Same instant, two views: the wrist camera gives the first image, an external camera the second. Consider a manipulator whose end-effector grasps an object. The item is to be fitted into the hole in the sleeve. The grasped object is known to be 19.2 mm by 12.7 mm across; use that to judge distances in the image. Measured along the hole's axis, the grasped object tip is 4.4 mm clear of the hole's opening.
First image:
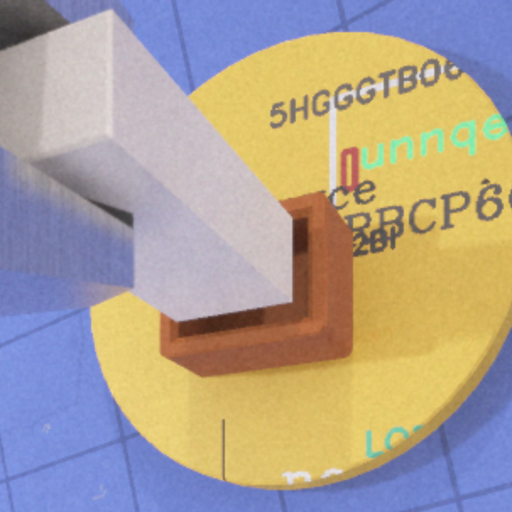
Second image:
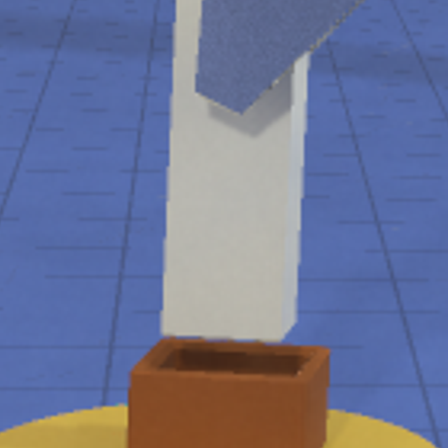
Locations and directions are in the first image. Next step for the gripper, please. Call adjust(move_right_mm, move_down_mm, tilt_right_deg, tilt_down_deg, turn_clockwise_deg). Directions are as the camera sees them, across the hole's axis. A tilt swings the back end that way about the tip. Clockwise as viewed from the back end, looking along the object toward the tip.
adjust(-0.9, -0.7, 0, 0, 0)
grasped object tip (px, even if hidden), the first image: (233, 272)
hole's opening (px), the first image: (238, 277)
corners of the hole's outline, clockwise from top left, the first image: (175, 242), (306, 214), (306, 315), (175, 336)
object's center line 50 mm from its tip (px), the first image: (69, 134)
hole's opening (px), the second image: (232, 358)
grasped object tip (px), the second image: (229, 330)
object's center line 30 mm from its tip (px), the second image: (237, 151)
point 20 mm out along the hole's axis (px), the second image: (238, 239)
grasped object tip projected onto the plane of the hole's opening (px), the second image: (228, 357)
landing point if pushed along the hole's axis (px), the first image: (243, 281)
